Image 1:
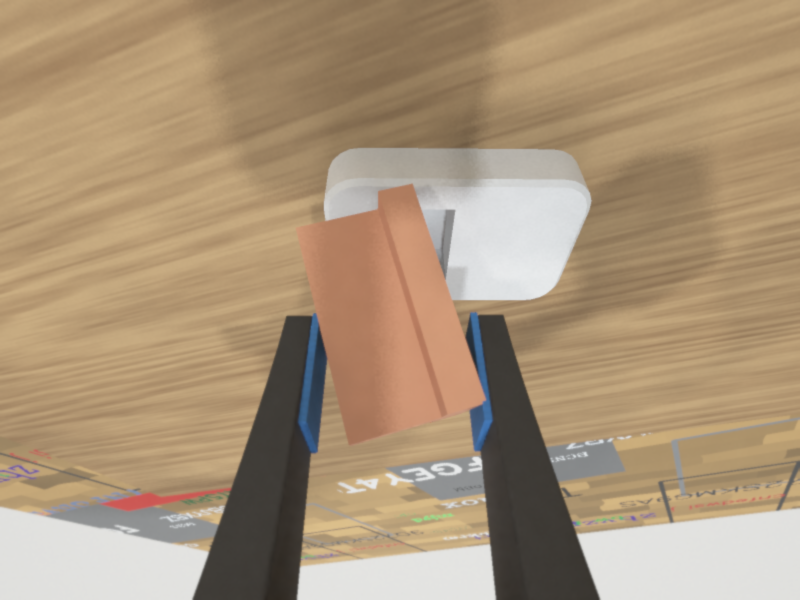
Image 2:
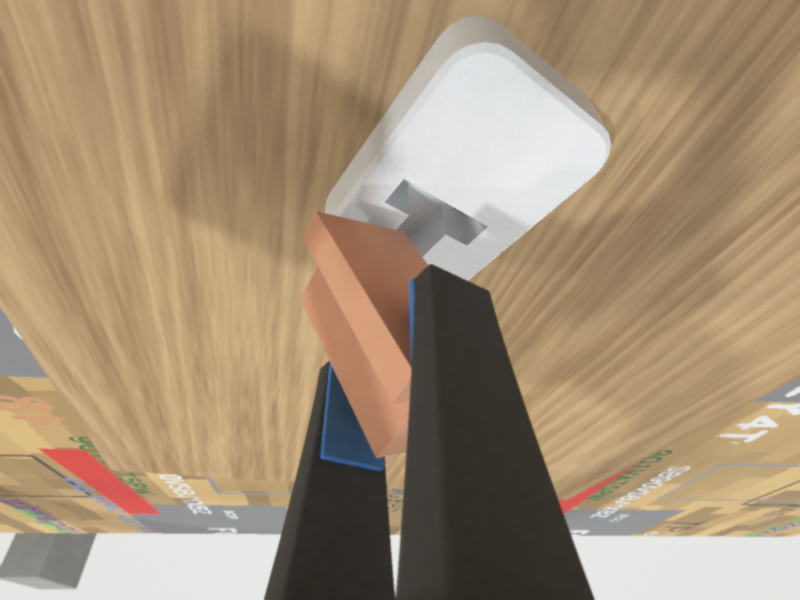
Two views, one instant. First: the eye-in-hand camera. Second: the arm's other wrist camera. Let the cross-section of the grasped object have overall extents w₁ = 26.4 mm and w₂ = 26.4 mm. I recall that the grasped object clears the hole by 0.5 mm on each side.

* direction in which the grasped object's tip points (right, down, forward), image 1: [-0.28, -0.92, 0.28]
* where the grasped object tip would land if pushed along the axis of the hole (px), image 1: (356, 199)
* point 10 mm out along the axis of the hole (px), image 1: (401, 274)
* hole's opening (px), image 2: (416, 236)
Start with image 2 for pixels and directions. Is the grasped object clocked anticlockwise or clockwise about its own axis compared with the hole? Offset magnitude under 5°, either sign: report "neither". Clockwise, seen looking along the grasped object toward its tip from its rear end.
neither
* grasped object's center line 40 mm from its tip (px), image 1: (401, 390)
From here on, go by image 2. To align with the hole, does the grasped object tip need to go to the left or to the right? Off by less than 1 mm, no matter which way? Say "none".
right
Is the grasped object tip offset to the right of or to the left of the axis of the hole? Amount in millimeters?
left, 20 mm
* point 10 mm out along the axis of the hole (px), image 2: (417, 263)
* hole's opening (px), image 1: (401, 247)
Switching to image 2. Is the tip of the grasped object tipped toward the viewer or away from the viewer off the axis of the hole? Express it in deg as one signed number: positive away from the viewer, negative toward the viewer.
3
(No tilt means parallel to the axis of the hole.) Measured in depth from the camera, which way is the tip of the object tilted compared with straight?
Away from the camera
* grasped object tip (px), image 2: (339, 263)
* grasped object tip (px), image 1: (354, 226)
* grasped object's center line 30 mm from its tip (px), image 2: (390, 349)
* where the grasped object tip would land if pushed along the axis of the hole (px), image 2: (341, 237)
